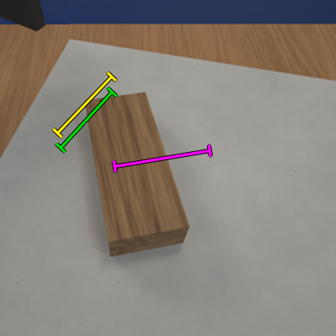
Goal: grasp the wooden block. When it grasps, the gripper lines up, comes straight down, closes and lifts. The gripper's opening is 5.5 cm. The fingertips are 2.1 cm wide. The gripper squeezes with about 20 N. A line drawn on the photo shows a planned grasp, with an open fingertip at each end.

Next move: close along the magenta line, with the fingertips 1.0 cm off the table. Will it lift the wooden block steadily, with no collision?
No.
